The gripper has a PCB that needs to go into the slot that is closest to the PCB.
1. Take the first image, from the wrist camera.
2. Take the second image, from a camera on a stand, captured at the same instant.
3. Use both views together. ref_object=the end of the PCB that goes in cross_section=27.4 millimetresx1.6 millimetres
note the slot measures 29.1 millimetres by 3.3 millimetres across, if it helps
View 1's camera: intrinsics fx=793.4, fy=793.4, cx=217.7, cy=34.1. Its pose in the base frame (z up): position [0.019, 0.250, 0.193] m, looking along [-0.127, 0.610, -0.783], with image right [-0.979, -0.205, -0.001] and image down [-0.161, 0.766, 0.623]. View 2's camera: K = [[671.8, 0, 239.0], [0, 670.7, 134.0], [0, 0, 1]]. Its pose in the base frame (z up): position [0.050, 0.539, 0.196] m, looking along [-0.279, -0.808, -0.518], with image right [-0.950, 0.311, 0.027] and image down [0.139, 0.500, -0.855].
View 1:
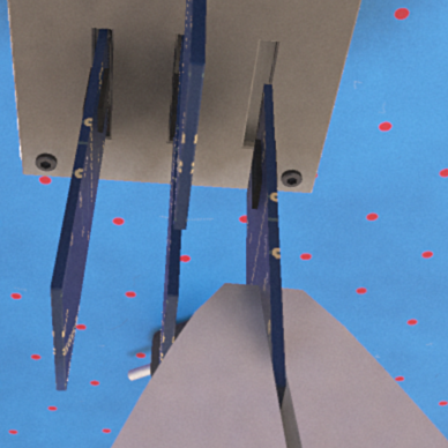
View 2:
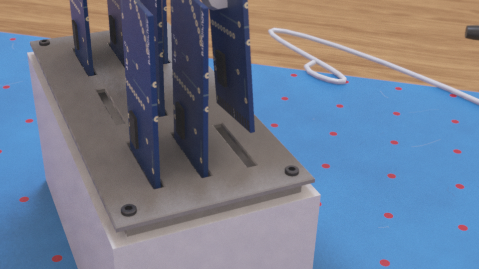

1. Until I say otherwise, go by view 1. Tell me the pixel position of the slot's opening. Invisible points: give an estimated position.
[259, 98]

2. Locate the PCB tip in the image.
[258, 141]

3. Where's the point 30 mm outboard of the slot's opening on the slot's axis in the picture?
[266, 217]

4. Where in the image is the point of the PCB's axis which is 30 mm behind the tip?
[261, 261]

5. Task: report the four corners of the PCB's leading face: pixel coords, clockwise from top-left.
[263, 83], [272, 84], [254, 194], [246, 193]

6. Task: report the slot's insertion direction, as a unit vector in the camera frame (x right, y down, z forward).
[0.00, -0.62, 0.78]

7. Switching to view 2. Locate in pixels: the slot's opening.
[233, 143]

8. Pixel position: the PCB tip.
[234, 117]

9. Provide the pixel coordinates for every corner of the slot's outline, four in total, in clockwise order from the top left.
[212, 124], [221, 122], [256, 164], [247, 166]

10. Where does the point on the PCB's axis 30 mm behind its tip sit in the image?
[228, 29]

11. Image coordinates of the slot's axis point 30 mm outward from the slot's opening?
[235, 63]

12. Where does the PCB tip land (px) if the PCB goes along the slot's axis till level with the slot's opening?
[234, 145]

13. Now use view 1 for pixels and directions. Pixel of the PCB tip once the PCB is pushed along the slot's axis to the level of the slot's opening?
[256, 101]

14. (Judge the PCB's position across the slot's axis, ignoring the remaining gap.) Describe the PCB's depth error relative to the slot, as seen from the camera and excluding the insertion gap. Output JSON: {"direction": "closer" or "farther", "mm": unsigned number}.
{"direction": "farther", "mm": 1}

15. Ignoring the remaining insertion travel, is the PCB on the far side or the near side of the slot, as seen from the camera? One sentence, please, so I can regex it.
It is on the far side.

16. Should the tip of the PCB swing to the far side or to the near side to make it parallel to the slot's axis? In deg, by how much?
Near side, 7°

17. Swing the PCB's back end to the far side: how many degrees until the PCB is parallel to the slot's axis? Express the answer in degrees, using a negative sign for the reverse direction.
7

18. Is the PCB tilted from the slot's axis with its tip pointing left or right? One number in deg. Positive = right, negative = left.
1

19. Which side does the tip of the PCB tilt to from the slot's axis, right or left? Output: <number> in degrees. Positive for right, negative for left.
1

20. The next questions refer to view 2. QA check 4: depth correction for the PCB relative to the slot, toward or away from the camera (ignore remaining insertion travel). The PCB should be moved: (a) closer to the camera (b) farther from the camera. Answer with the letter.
b

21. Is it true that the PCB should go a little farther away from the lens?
Yes

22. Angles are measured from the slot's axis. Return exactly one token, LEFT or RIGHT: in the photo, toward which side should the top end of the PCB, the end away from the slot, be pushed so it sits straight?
RIGHT

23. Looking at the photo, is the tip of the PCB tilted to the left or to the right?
To the right.
